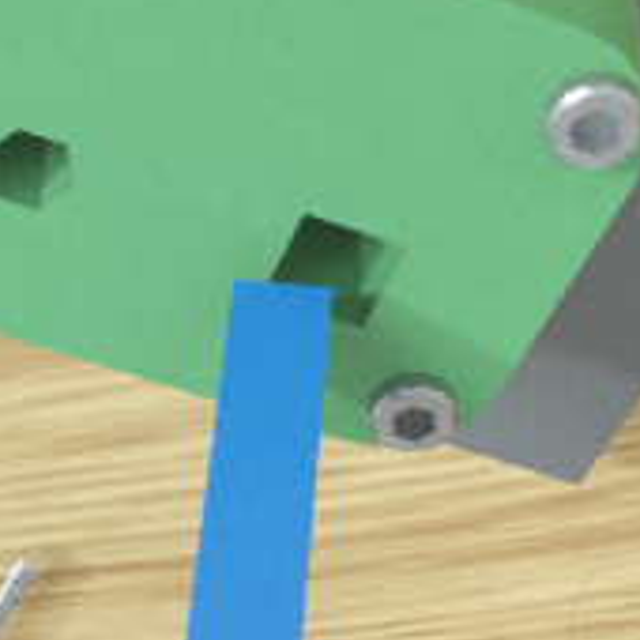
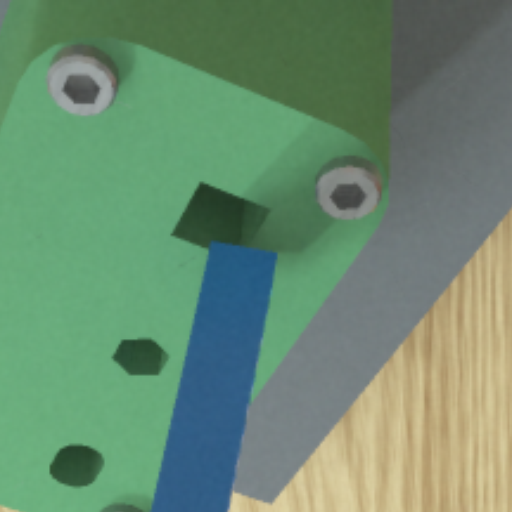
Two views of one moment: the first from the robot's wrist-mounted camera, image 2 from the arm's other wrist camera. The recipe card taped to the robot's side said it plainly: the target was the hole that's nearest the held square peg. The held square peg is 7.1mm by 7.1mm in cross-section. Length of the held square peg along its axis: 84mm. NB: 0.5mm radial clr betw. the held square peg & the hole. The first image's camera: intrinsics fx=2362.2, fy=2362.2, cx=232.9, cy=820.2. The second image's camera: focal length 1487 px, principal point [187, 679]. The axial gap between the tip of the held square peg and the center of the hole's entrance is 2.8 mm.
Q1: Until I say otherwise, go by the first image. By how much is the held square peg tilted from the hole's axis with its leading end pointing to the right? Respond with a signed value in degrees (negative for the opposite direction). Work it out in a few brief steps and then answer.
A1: Leading end at [280, 324]
30 mm back along its center line: [250, 599]
If it were straight, that would be at [277, 631]
The difference has a component of 27.1 px to the left
At about 15.43 px/mm, that's 27.1 / 15.43 = 1.8 mm
Its back end leans asin(1.8 / 30) = 3° that way, so its leading end points to the right
Answer: 3
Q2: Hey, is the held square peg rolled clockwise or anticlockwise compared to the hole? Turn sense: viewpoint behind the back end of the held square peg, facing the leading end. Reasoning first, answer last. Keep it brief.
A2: Across its leading end, its midline runs from [231, 320] to [329, 329]
Matched to the hole, that would run from [235, 307] to [325, 342]
So it's rolled about 19° anticlockwise
Answer: Anticlockwise
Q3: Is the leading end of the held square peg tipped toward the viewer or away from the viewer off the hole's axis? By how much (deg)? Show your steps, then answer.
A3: If it were straight, the held square peg would be seen about 41° from end-on
It's seen about 36° from end-on
Its back end leans 41 - 36 = 5° toward the viewer, so its leading end points away from the viewer
Answer: 5° away
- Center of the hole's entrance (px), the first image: [334, 271]
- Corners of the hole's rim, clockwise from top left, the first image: [304, 212], [408, 247], [362, 328], [261, 295]
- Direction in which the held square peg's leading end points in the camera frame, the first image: [0.08, -0.73, 0.68]
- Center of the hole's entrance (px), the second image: [220, 222]
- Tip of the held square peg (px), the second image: [241, 270]
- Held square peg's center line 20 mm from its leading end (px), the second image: [210, 418]
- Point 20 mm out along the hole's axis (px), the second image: [206, 363]
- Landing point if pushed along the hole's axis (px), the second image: [243, 251]
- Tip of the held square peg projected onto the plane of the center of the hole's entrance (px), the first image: [280, 299]
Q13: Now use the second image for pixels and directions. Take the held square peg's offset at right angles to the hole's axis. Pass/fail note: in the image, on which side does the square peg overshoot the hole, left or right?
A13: Right
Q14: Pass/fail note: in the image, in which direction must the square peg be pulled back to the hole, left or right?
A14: Left
